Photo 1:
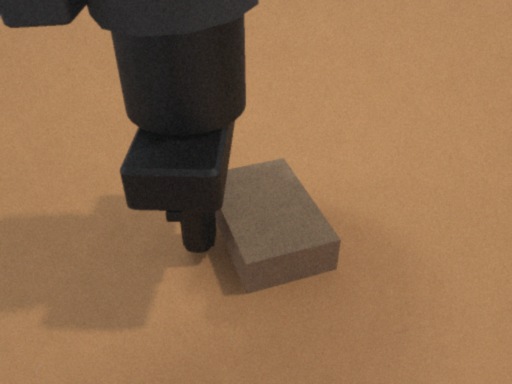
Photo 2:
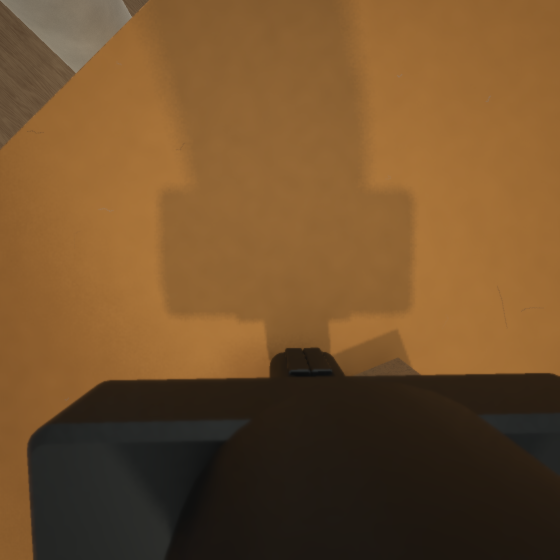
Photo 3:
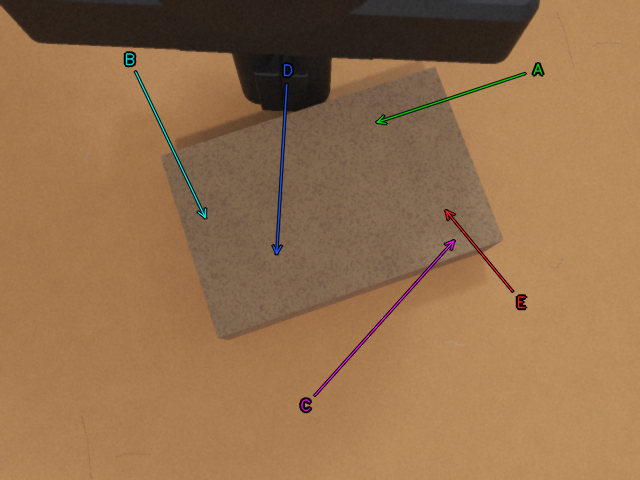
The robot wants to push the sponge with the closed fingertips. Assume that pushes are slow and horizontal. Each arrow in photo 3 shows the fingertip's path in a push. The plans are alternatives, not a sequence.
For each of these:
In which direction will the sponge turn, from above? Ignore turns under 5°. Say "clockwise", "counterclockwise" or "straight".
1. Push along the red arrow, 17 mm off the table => counterclockwise
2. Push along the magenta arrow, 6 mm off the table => counterclockwise
